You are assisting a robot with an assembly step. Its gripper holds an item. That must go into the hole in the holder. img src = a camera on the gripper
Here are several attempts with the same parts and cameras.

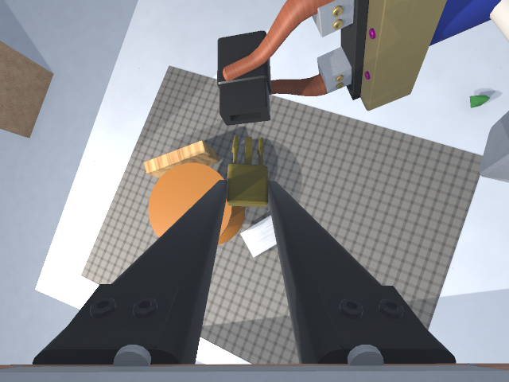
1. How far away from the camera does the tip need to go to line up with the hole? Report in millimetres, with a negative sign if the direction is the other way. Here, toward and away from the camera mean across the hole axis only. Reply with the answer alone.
-5.1

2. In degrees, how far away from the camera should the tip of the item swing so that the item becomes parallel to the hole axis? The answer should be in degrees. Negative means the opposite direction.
-1
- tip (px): [248, 138]
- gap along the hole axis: 11.9 mm

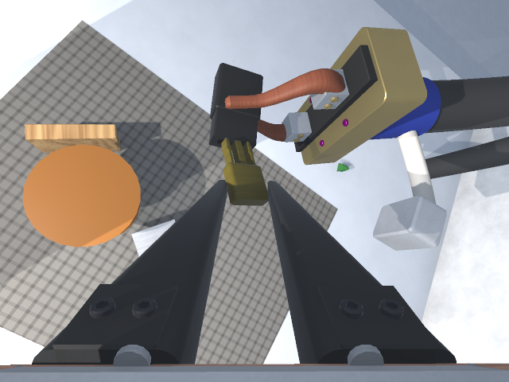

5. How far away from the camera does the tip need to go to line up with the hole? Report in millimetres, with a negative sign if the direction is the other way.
8.8

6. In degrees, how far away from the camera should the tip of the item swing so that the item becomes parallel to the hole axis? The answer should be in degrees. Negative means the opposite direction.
-10
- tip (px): [235, 142]
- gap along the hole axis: 3.0 mm

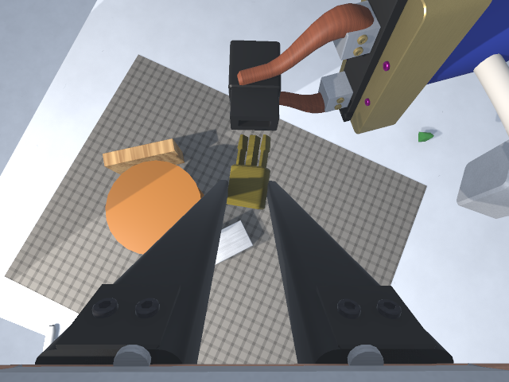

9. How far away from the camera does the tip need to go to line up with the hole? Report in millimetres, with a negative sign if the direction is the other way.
1.6

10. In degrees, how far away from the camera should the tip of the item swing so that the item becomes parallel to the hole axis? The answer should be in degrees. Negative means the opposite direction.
15
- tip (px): [255, 135]
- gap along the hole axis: 8.9 mm

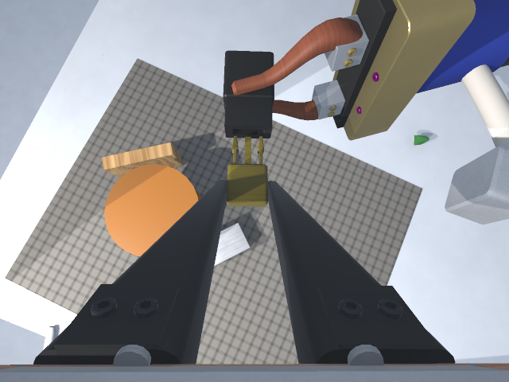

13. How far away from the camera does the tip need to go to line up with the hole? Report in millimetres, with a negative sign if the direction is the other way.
0.0

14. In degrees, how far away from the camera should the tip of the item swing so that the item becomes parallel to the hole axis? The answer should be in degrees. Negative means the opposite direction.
0
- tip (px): [248, 138]
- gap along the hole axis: 4.4 mm

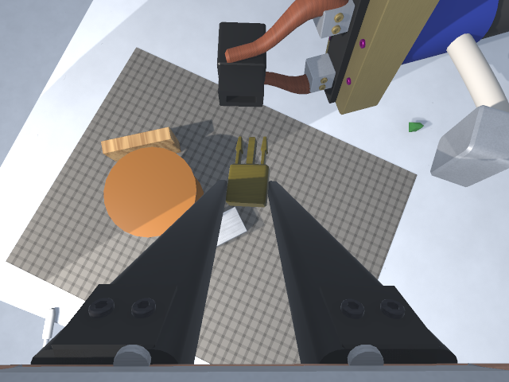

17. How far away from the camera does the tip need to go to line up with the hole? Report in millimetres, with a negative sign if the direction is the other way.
-0.2

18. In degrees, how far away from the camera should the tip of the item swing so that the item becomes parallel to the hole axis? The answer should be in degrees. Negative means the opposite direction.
0
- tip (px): [253, 139]
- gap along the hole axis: 27.7 mm

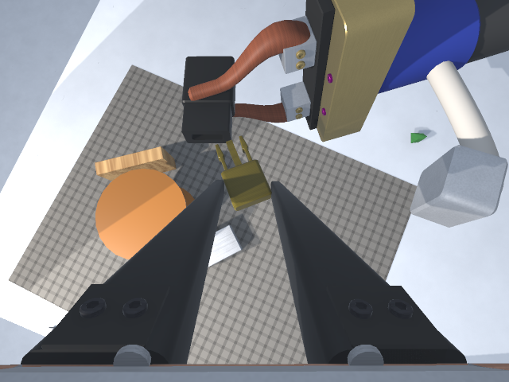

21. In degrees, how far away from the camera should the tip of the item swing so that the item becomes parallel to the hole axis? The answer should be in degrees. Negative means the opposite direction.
-7
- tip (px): [229, 142]
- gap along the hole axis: 3.4 mm

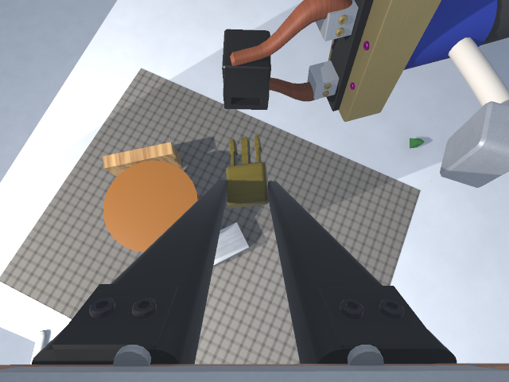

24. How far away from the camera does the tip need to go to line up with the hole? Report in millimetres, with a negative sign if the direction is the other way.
-3.0

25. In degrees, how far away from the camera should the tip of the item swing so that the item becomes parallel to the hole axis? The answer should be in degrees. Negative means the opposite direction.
4
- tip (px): [245, 139]
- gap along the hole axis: 25.8 mm
